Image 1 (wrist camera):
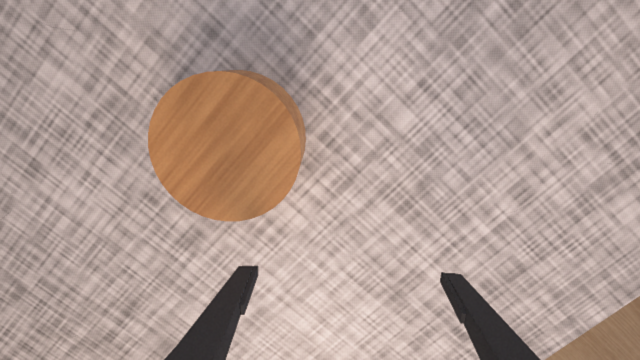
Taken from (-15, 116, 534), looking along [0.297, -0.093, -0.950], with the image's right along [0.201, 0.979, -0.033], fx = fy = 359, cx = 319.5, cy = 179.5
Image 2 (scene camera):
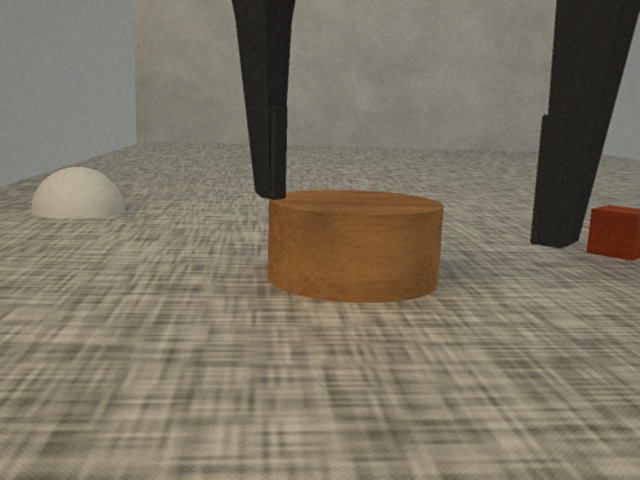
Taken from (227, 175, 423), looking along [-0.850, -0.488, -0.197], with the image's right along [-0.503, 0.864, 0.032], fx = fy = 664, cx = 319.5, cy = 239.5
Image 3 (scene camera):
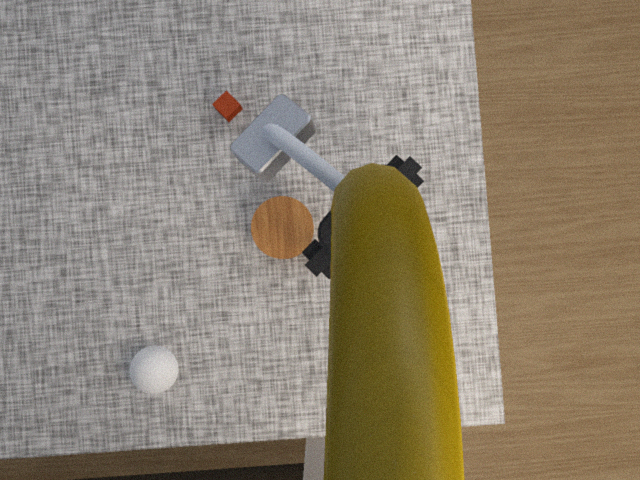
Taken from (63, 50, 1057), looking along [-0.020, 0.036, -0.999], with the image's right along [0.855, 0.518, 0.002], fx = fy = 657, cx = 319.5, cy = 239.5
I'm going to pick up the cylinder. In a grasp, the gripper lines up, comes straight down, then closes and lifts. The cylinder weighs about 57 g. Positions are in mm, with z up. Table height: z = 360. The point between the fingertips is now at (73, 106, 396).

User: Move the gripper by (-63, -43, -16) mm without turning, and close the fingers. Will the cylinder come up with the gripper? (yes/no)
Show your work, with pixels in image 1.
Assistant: Open fingertips: (137, 144) and (316, 149)
Their height above the table: 20 mm
Way in: clear.
The fingers overlap it by 10 mm from their tips.
Width at the pads: 63 mm
Once gripped, the pads press on it head-on.
Weight: about 57 g
Center of mass: (233, 143), 0 mm horizontally from the middle of where it's gripped
The pads can hold that.
Answer: yes

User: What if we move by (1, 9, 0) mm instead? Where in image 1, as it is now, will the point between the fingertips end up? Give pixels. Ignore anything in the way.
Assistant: (370, 272)

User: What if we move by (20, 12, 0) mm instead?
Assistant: (382, 307)

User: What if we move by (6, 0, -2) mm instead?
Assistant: (350, 282)
